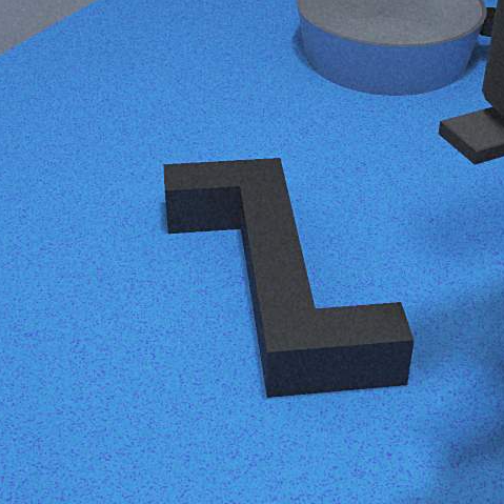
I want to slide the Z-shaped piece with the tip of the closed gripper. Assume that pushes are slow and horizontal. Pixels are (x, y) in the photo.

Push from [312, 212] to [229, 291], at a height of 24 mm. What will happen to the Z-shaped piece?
It slides, and turns counterclockwise by about 20° (seen from above).
